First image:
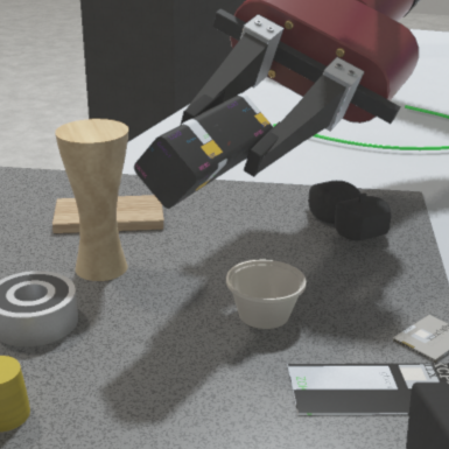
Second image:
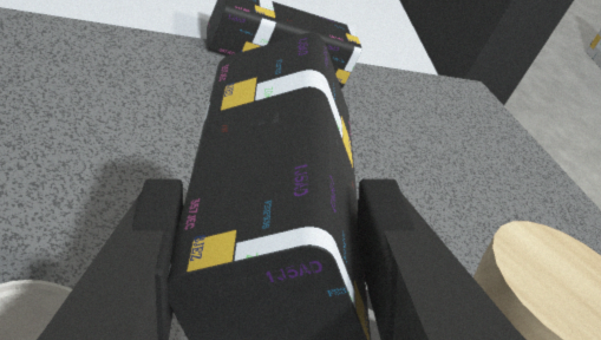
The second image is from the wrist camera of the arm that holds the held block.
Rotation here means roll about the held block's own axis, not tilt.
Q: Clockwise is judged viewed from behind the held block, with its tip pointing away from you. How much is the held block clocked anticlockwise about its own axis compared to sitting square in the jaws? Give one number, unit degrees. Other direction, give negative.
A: 20
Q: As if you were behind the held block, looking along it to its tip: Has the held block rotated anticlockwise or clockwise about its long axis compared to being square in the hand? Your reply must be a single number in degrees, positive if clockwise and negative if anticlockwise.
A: -20
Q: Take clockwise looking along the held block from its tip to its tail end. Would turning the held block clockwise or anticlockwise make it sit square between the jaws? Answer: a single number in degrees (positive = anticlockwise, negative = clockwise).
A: 20
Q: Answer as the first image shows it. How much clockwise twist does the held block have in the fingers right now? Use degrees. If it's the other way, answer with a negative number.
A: 20
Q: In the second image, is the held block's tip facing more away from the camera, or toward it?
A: away
